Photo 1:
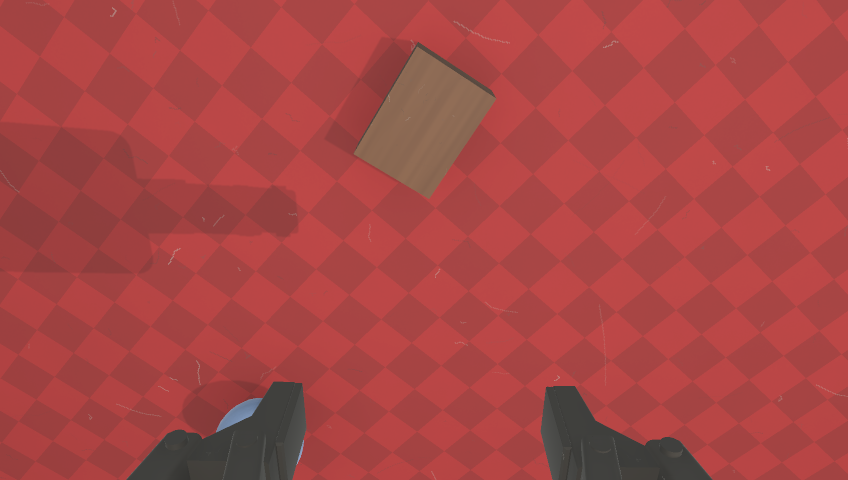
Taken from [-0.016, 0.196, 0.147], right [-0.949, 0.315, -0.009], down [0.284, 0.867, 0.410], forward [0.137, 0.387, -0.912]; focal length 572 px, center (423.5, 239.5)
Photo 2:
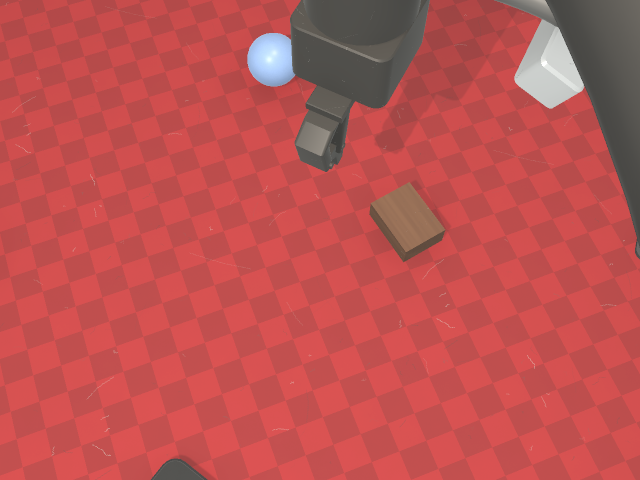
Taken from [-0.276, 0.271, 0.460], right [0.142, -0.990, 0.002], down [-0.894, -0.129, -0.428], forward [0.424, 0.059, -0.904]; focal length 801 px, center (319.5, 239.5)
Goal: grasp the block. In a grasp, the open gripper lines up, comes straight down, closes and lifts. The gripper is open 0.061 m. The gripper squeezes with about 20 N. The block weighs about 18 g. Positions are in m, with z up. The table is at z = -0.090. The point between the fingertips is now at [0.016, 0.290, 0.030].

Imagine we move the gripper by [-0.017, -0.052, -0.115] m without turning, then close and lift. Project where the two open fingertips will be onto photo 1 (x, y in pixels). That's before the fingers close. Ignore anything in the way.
[348, 104] and [501, 106]

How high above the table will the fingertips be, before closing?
0.006 m

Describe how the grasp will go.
It's held firmly, and lifts cleanly.
